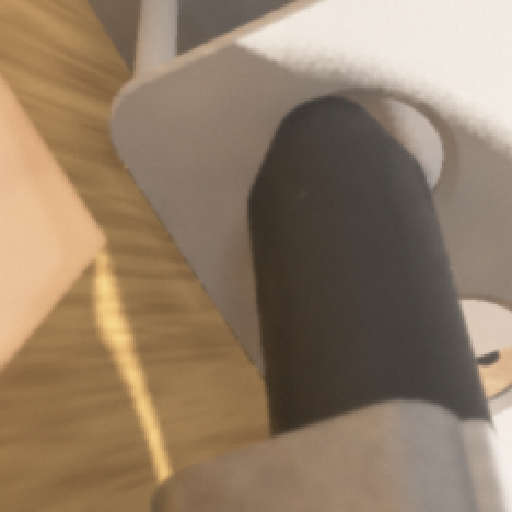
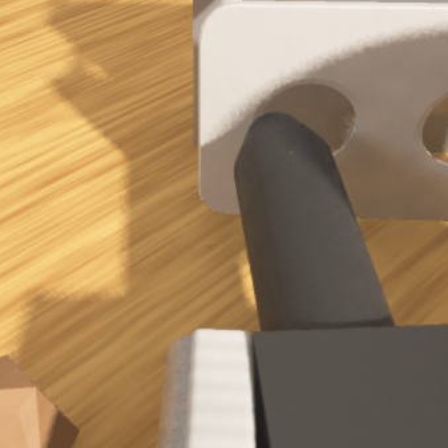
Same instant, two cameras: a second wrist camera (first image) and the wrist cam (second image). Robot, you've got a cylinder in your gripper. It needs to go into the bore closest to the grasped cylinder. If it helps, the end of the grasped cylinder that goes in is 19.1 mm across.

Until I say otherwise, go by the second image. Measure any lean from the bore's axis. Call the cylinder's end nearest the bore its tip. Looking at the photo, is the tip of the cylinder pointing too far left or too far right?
It's pointing too far left.
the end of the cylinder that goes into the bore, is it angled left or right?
left
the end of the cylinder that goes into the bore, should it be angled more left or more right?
right
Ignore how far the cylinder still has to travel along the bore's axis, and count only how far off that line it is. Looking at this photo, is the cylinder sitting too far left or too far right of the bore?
It's sitting too far left.
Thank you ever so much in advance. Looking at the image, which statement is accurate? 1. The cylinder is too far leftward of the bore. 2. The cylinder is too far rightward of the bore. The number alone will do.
1
